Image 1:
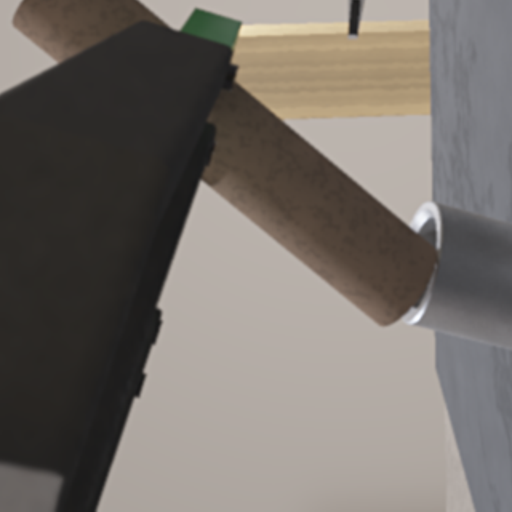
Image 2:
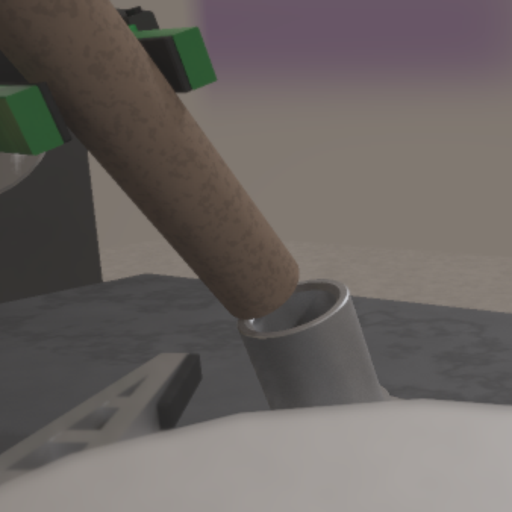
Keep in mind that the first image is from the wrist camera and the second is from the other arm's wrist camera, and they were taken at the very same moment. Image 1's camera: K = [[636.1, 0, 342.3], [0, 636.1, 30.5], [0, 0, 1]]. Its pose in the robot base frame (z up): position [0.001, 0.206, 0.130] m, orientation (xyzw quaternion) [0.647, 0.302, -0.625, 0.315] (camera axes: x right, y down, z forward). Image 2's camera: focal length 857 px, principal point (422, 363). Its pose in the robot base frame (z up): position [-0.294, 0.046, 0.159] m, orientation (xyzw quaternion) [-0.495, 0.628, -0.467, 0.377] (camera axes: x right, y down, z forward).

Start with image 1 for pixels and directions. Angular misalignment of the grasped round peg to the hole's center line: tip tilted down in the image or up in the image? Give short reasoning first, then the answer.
Tip at (405, 284)
50 mm back along its center line: (256, 161)
If it were straight, that would be at (216, 235)
The difference has a component of 81.5 px up in the image
At about 4.17 px/mm, that's 81.5 / 4.17 = 19.5 mm
Its rear end leans asin(19.5 / 50) = 23° that way, so its tip points down in the image
=> down
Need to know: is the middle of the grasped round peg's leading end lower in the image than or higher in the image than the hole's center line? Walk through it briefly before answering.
Tip at (405, 284), hole at (417, 260)
Gap along the axis ≈ 4.9 mm
Pushed straight in, it lands at (423, 289)
Its miss has a component of 26.6 px down in the image
Scale that way ≈ 3.96 px/mm
Offset = 26.6 / 3.96 = 6.7 mm
=> lower
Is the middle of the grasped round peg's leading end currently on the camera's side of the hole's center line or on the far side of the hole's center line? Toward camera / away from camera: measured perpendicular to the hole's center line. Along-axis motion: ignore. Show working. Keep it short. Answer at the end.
Image 1: tip at (405, 284), hole at (417, 260)
Image 2: tip at (261, 285), hole at (292, 306)
Let g be the gap along the axis, d the offset away from image 1's camera, and s the offset downward in image 1
s ≈ 6.7 mm
In image 1 it looks 1.7 mm out along the axis: 0.95 g + 0.32 d - 0.01 s = 1.7
In image 2 it looks -6.2 mm across the axis (right is positive): 0.93 d + 0.37 s = -6.2
Solving: g = 5.0 mm, d = -9.3 mm
=> camera's side
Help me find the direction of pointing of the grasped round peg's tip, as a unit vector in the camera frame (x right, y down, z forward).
[0.76, 0.65, 0.07]
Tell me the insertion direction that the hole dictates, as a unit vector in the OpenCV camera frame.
[0.95, 0.29, 0.12]
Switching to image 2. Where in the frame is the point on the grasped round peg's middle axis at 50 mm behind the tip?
(161, 158)
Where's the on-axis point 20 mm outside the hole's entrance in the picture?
(268, 241)
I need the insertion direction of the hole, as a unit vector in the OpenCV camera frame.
[0.24, 0.83, 0.50]
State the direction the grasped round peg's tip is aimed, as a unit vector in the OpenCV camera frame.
[0.34, 0.54, 0.77]
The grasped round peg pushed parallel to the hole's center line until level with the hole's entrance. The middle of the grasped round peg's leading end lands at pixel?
(267, 300)
